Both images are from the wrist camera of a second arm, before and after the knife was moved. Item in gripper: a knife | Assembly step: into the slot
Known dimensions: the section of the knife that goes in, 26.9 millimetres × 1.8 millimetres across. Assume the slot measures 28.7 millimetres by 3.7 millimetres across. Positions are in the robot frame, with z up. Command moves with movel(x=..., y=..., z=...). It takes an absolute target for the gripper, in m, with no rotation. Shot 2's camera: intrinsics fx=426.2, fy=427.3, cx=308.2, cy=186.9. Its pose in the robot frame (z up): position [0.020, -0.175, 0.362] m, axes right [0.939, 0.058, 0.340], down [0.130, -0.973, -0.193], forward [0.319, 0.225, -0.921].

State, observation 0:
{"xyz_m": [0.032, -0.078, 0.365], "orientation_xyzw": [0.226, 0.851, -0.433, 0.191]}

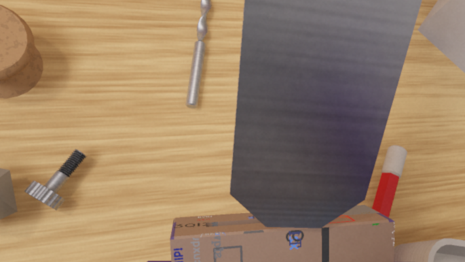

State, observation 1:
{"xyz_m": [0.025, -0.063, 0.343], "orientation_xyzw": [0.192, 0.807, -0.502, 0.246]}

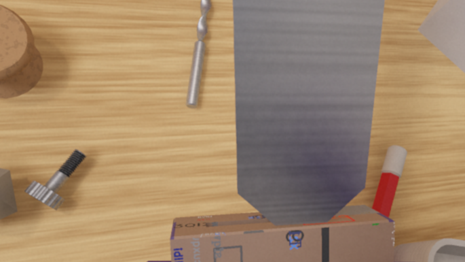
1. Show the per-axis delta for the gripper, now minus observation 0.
[-0.007, 0.015, -0.022]
